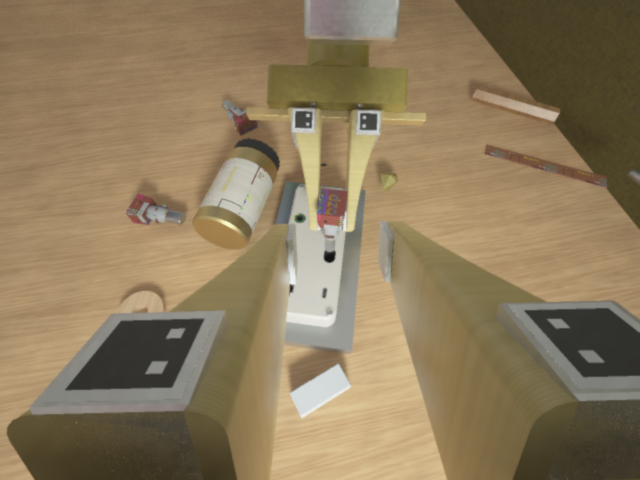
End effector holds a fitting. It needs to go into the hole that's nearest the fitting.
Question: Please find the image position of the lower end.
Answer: (330, 245)

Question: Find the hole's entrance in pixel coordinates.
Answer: (329, 255)

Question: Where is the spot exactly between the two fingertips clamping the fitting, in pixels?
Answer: (331, 230)

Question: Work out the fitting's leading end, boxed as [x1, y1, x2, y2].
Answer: [324, 239, 335, 251]

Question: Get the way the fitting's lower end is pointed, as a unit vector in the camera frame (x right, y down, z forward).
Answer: [-0.01, 0.60, 0.80]

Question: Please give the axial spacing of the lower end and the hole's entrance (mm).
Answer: 16.6

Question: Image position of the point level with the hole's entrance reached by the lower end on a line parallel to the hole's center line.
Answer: (329, 255)

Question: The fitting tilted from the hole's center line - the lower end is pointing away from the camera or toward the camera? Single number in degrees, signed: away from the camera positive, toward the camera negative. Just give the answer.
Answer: -5.7

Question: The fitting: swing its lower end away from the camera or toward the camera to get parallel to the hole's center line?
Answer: away

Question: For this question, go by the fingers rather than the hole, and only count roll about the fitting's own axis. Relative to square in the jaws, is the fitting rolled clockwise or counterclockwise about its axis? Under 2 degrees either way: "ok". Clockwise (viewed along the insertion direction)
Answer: clockwise

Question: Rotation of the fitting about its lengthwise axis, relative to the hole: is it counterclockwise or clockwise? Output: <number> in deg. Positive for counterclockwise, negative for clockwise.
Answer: 0.0

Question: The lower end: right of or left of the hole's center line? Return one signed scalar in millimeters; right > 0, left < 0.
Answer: -0.2

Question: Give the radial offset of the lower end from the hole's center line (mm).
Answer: 0.2
